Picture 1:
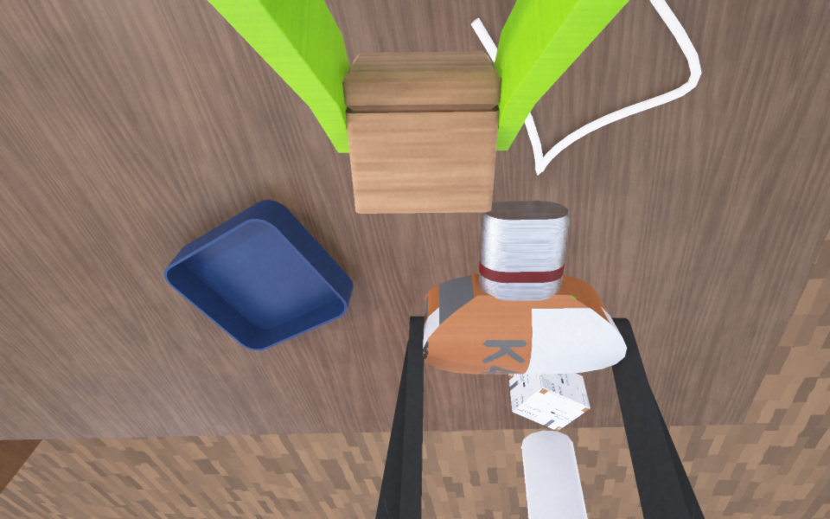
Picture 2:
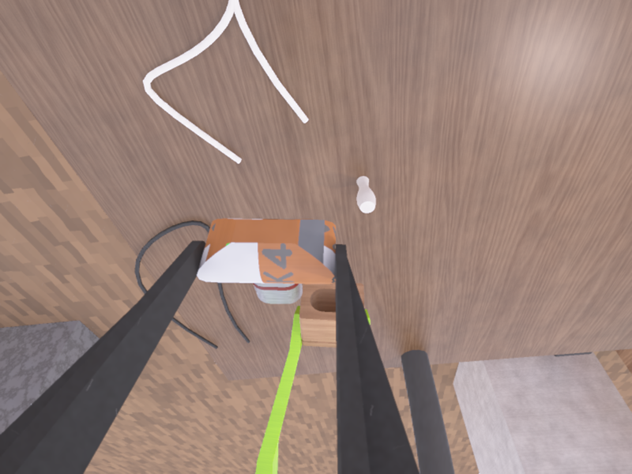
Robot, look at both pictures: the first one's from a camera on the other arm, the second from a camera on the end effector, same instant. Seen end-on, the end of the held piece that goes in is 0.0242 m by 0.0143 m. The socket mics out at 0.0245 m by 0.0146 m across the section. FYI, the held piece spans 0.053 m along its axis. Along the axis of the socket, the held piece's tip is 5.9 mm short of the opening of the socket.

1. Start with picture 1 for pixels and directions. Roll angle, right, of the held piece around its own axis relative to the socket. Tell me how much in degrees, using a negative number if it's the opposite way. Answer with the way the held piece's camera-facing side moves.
-1
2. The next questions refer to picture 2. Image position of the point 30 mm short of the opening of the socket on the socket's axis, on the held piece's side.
(334,265)
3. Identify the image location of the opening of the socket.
(332,300)
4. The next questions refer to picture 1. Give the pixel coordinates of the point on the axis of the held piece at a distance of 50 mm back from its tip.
(514,353)
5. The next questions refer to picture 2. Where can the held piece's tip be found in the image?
(280,291)
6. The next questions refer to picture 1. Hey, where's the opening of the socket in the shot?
(423,191)
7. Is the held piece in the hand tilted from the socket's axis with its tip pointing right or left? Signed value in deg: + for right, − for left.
-2
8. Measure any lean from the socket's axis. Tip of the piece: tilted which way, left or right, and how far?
2° to the left
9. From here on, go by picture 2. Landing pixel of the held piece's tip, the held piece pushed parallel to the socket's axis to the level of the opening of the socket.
(280,298)
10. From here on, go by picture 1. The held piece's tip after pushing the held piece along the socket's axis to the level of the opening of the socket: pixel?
(528,190)
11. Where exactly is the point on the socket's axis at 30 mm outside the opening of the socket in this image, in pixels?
(424,280)
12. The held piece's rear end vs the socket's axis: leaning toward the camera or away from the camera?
toward
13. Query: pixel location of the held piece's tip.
(525,210)
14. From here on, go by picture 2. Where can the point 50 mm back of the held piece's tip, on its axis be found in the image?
(266,235)
